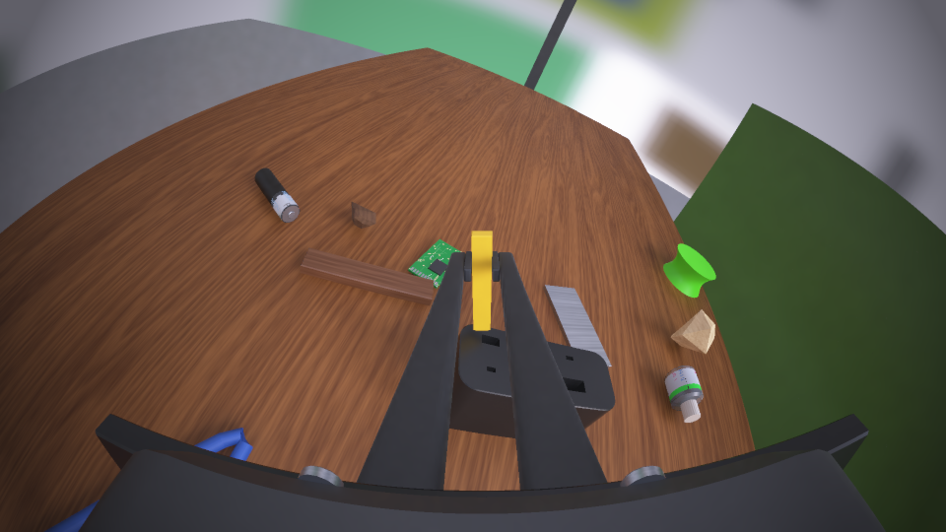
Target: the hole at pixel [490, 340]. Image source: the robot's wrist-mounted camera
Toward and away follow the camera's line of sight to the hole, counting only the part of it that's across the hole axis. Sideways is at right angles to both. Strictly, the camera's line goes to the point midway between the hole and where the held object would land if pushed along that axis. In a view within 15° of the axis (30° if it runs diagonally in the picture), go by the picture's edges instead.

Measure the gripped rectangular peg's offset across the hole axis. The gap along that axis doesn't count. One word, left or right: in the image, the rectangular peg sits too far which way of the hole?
left
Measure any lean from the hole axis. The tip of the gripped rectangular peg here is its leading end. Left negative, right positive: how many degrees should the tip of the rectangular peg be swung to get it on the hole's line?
-20°
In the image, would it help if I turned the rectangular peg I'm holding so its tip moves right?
No
